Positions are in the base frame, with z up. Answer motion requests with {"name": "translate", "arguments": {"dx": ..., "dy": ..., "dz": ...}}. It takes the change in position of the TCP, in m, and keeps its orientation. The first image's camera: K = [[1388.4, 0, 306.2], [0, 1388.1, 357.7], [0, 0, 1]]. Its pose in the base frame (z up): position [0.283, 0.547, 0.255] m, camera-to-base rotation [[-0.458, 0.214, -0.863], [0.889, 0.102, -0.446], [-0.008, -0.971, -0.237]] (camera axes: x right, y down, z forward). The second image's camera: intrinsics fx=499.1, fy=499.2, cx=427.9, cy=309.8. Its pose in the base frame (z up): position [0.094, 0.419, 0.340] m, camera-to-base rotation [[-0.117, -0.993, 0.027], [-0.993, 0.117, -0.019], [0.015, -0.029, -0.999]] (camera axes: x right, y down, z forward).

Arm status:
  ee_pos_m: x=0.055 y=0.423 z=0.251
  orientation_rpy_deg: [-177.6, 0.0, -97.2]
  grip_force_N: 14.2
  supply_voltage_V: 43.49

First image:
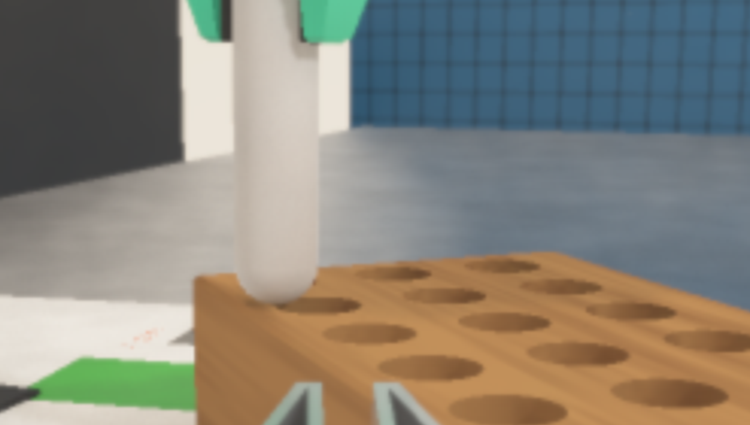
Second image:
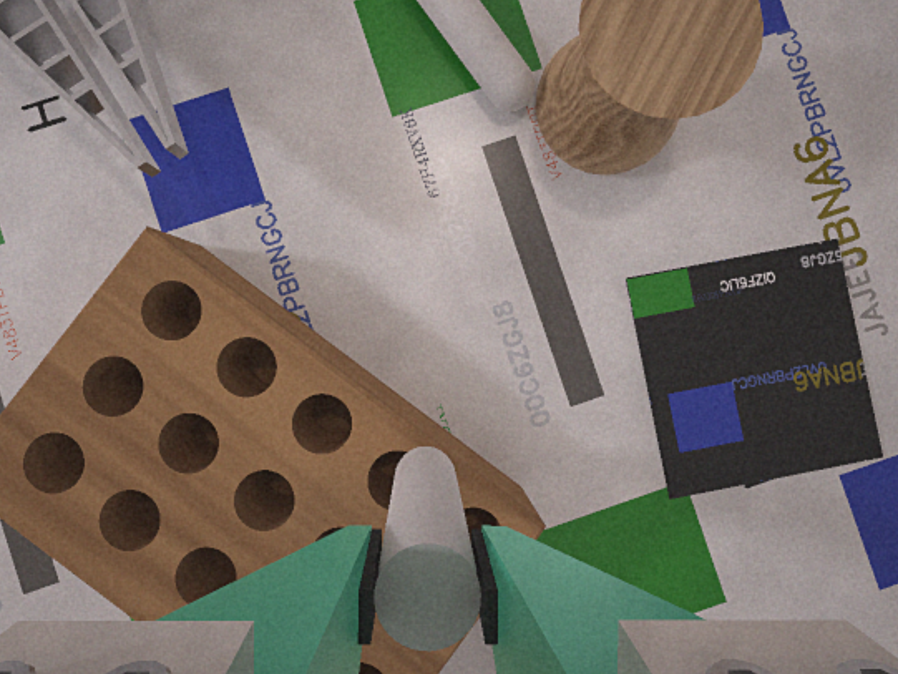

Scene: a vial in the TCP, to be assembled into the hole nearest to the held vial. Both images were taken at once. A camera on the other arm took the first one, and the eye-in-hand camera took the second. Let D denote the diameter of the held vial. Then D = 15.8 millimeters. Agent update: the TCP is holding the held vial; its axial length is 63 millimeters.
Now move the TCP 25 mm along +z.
{"name": "translate", "arguments": {"dx": 0.000, "dy": 0.000, "dz": 0.025}}

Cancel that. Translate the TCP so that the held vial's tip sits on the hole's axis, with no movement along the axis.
{"name": "translate", "arguments": {"dx": -0.002, "dy": 0.008, "dz": 0.000}}
